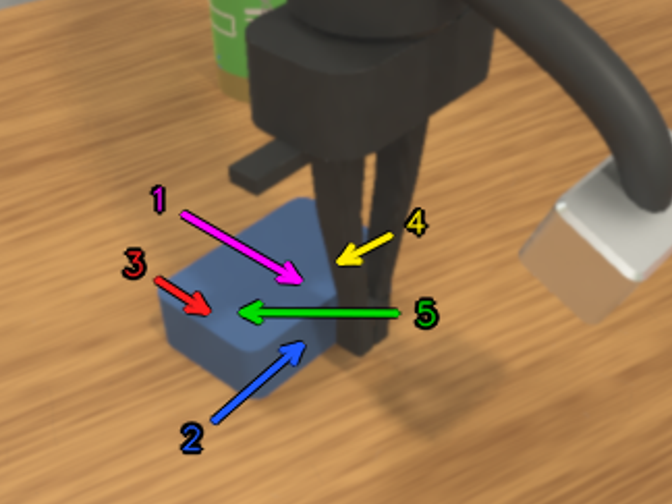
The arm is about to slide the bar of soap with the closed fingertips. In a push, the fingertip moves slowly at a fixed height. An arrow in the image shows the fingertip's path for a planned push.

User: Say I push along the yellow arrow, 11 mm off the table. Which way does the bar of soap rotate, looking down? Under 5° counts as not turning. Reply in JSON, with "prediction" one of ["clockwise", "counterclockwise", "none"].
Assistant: {"prediction": "none"}
